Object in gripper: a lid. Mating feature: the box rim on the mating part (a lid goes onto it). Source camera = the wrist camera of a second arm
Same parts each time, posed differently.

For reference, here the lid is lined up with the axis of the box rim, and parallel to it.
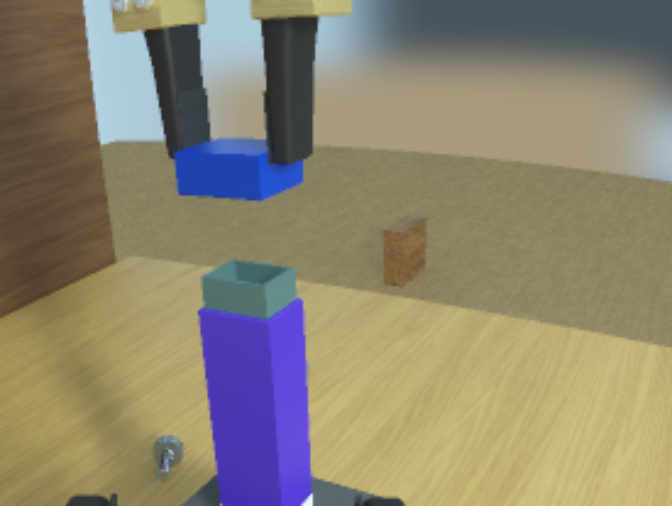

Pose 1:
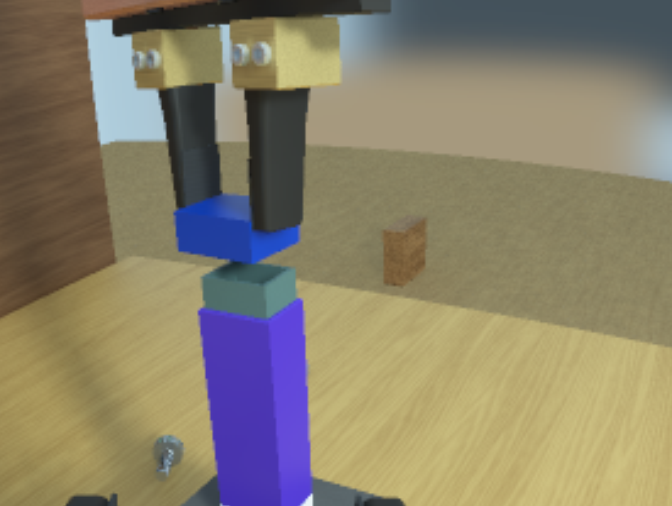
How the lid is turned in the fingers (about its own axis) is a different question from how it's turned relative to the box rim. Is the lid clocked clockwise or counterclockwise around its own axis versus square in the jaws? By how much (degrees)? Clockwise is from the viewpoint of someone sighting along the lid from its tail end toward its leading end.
14° counterclockwise
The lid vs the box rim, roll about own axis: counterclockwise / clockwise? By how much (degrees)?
5° clockwise
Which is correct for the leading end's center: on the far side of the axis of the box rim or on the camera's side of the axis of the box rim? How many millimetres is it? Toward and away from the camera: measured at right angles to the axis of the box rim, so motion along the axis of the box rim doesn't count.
2.0 mm to the far side
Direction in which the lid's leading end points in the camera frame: [0.07, 0.89, 0.46]

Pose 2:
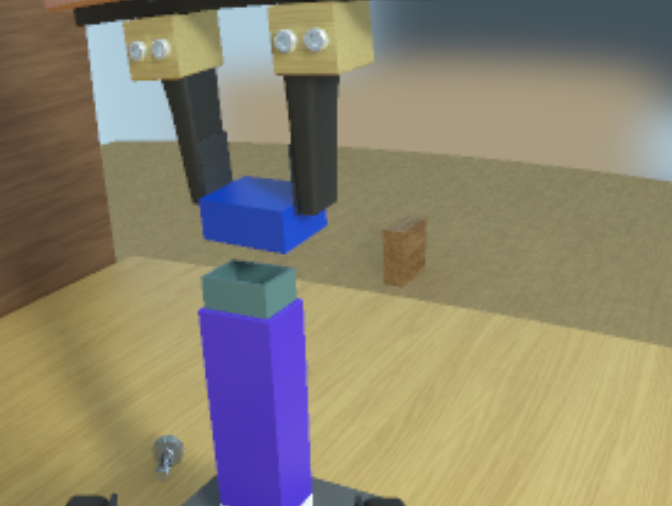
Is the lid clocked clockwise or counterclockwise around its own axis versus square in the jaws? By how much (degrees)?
2° clockwise
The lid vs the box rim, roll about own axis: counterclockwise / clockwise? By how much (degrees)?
2° clockwise
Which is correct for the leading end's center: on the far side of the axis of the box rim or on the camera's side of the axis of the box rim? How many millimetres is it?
0.8 mm to the camera's side
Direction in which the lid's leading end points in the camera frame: [0.09, 0.84, 0.54]

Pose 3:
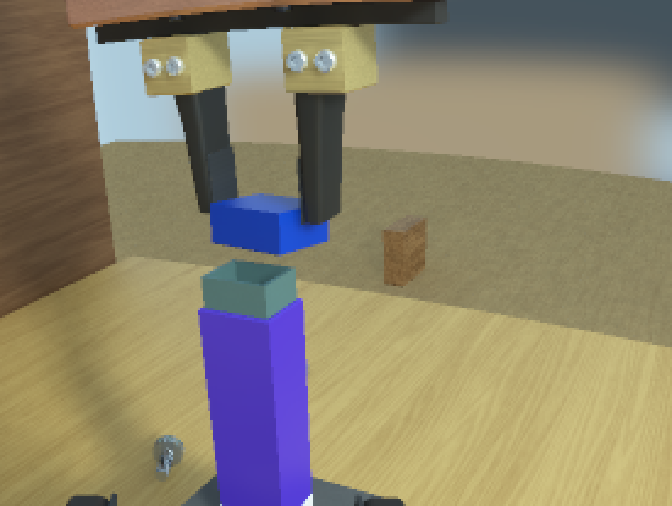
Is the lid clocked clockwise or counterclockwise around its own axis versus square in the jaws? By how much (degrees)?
10° clockwise
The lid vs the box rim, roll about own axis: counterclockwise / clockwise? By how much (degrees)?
10° clockwise
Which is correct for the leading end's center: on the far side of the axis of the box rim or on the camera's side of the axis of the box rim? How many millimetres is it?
11.0 mm to the far side
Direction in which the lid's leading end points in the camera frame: [0.03, 0.92, 0.40]

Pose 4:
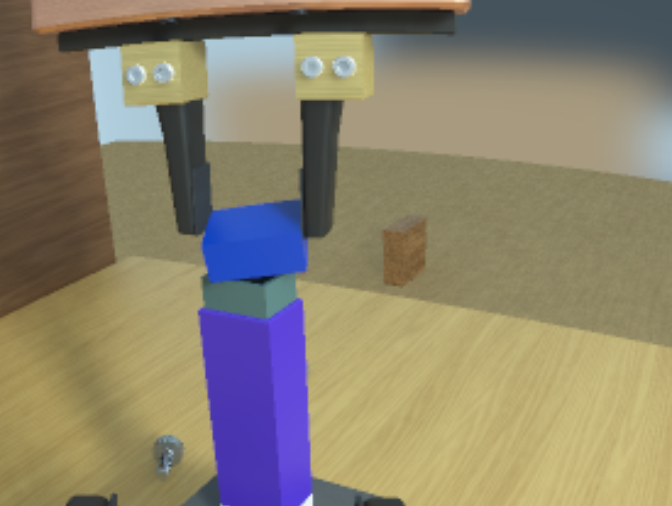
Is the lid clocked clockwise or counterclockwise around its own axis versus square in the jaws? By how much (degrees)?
11° counterclockwise
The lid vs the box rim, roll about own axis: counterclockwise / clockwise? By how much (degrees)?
27° counterclockwise
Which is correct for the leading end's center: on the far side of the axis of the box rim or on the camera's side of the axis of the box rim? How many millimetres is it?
1.4 mm to the far side
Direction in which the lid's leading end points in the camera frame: [0.18, 0.78, 0.60]
